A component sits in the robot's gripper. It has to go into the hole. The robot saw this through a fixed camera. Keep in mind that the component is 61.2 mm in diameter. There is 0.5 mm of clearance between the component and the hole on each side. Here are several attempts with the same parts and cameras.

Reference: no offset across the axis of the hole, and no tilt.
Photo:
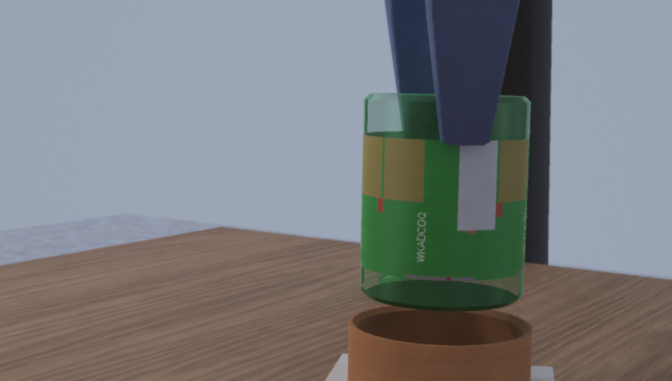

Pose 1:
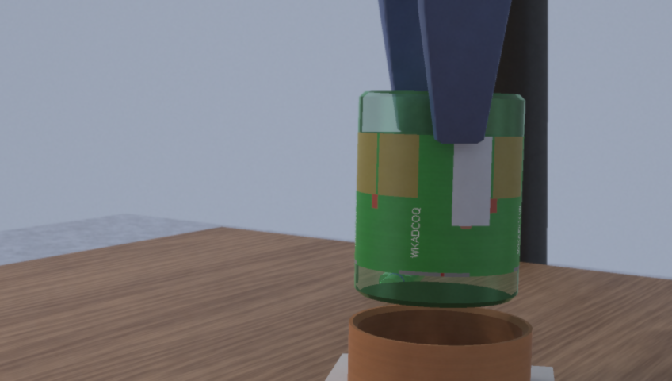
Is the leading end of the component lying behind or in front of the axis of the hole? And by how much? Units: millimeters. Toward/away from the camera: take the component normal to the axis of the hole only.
1.8 mm in front

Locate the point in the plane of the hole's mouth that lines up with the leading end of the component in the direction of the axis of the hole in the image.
[434, 323]

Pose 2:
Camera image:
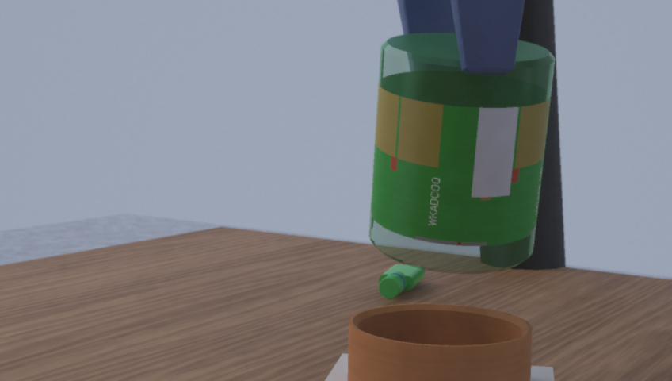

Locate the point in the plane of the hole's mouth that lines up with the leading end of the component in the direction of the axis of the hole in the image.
[447, 323]

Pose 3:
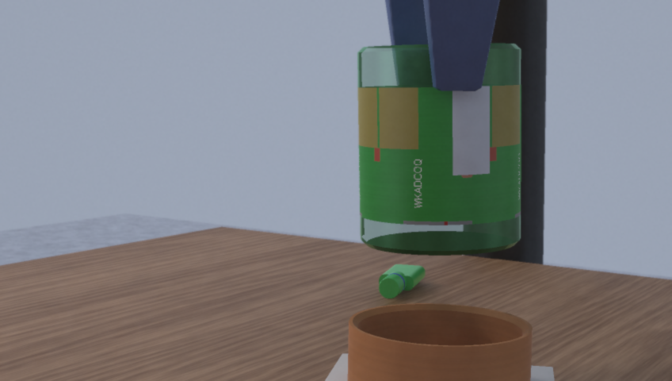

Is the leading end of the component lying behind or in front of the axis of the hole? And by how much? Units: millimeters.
10.1 mm behind

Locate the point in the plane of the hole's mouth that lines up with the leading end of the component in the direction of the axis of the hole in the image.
[437, 316]

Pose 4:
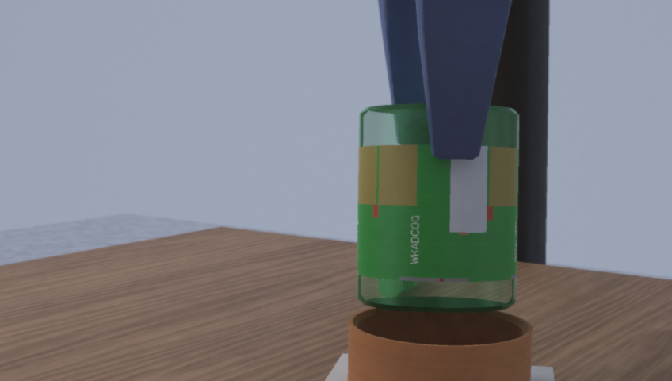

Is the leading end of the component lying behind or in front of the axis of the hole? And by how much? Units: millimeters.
8.4 mm behind

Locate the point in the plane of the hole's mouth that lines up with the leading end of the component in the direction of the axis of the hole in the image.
[435, 317]

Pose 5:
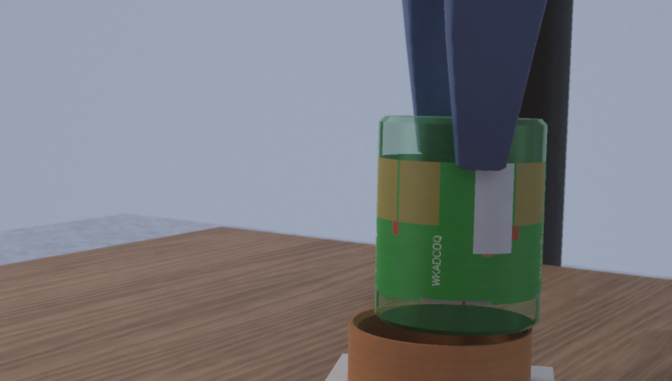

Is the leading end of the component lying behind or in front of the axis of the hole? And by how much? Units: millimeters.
4.5 mm in front

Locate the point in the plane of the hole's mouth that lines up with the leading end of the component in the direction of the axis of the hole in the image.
[456, 326]
